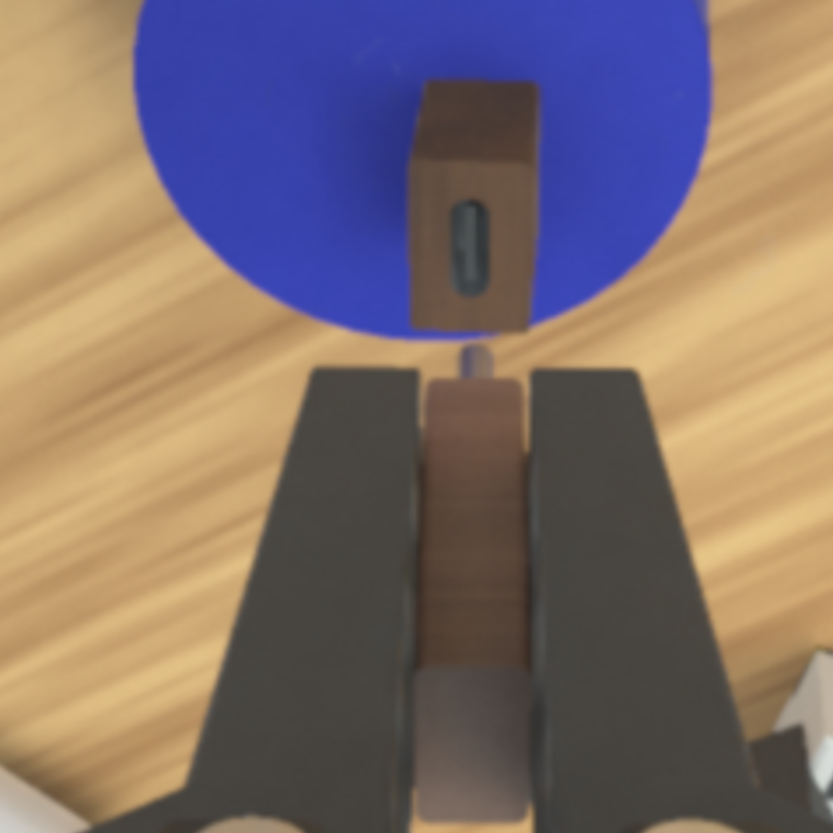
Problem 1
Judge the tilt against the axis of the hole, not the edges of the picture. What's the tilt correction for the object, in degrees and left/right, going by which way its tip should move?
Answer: 3.2° right
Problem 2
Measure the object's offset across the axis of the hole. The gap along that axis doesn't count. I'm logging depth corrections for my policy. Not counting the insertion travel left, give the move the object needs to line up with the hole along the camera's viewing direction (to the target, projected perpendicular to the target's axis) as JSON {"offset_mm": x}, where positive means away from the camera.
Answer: {"offset_mm": 2}
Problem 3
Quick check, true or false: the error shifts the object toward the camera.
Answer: True
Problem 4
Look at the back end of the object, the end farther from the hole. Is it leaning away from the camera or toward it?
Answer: Toward it
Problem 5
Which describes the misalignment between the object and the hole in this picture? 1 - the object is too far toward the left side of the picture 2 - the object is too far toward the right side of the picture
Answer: 2
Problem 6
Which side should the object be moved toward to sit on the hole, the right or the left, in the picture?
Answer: left
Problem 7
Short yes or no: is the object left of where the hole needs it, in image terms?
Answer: No
